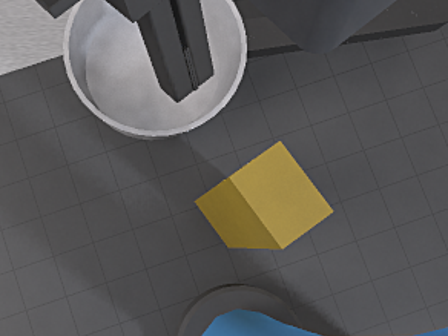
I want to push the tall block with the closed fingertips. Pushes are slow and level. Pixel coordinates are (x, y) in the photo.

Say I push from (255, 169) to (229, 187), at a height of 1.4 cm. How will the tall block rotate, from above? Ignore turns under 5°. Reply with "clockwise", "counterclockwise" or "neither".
counterclockwise
